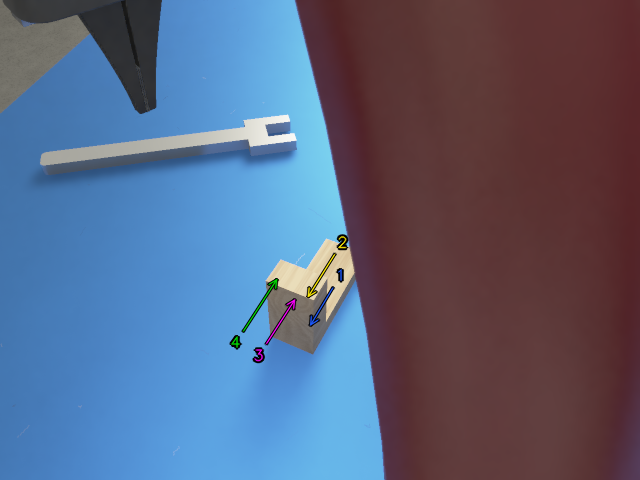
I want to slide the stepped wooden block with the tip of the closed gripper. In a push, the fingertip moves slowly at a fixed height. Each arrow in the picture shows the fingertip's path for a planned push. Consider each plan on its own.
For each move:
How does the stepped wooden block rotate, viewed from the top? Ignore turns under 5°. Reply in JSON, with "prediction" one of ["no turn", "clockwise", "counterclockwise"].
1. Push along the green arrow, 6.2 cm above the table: {"prediction": "clockwise"}
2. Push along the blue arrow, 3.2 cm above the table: {"prediction": "clockwise"}
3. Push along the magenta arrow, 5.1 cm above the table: {"prediction": "no turn"}
